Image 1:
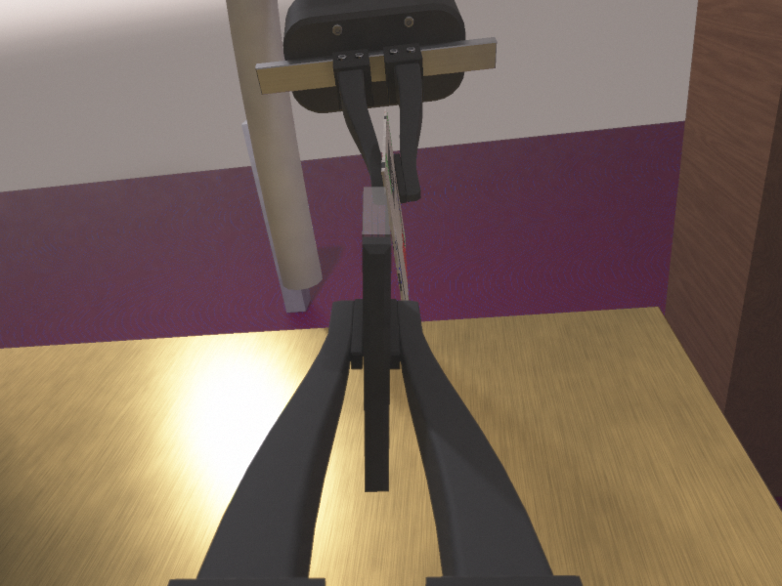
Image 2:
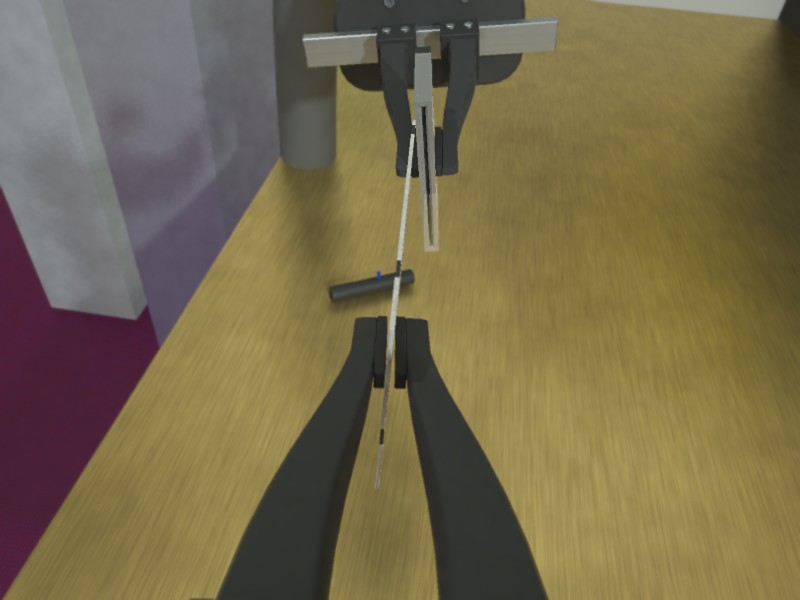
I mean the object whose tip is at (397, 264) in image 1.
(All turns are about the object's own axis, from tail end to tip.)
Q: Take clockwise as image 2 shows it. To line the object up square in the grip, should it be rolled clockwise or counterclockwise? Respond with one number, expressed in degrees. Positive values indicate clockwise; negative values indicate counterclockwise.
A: -3
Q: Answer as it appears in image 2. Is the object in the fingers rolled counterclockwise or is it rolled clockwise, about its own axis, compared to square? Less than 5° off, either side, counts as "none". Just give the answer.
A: none
